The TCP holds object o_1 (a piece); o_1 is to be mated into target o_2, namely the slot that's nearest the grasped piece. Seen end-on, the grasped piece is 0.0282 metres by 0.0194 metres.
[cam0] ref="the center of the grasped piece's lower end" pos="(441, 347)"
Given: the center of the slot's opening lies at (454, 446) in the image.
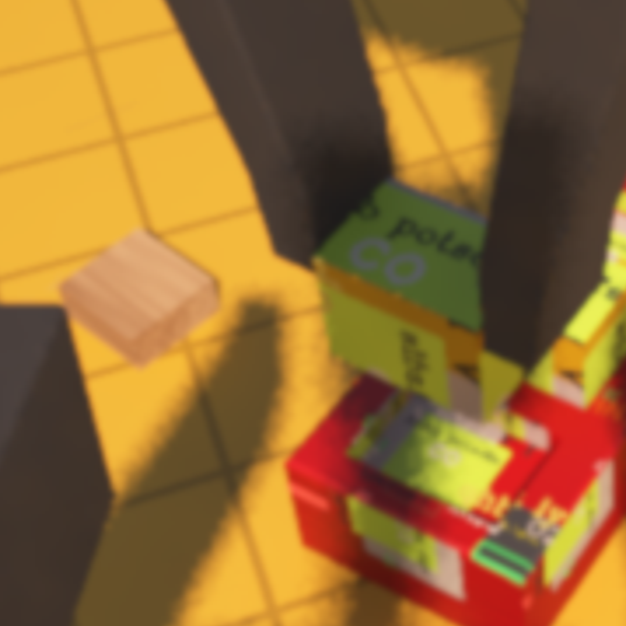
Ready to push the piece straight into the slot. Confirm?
Yes. It's lined up and straight, so push it straight in.
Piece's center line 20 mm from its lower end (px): (432, 258)
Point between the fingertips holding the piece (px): (437, 266)
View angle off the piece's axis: 40°
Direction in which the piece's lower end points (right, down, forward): [-0.01, 0.69, 0.72]

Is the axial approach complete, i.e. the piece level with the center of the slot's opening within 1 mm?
No
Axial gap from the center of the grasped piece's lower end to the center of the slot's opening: 25.4 mm
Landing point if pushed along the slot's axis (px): (452, 446)
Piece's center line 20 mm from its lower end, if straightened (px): (432, 258)
